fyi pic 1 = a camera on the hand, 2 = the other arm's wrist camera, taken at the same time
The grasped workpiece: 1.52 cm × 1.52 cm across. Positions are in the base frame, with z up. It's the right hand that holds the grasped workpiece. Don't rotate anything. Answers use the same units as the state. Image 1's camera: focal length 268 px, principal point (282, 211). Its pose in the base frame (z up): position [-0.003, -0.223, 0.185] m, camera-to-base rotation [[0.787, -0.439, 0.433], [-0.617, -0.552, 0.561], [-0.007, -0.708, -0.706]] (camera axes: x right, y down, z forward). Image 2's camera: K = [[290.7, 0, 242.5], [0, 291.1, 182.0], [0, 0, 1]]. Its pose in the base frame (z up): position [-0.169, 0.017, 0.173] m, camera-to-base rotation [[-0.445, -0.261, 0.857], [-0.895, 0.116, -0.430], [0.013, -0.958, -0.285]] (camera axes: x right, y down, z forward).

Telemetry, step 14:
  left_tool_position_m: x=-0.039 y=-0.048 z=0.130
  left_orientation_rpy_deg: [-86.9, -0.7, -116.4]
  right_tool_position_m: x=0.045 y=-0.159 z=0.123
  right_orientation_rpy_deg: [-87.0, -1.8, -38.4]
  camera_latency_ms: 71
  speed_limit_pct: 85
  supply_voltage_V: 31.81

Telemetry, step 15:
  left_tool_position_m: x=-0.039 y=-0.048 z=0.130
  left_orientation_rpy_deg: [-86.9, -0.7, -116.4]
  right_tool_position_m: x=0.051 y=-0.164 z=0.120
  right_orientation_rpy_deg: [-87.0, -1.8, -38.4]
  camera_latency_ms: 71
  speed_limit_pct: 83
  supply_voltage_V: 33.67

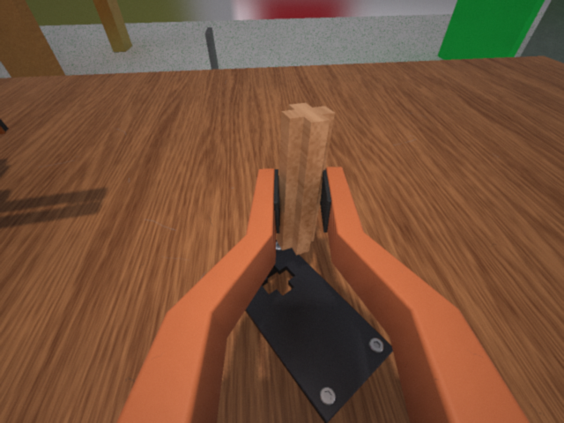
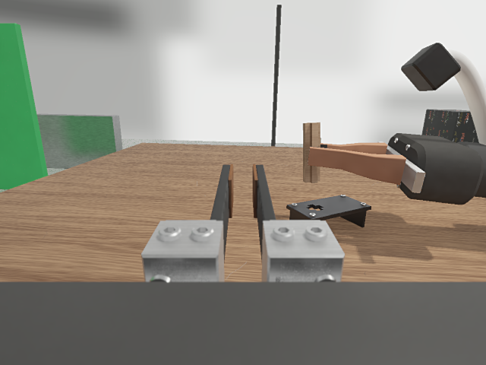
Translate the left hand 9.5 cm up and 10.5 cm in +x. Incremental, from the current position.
x=0.105 y=0.000 z=0.095
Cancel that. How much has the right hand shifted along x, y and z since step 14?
x=0.006 y=-0.005 z=-0.003
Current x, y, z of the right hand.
x=0.051 y=-0.164 z=0.120
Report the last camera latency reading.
71 ms
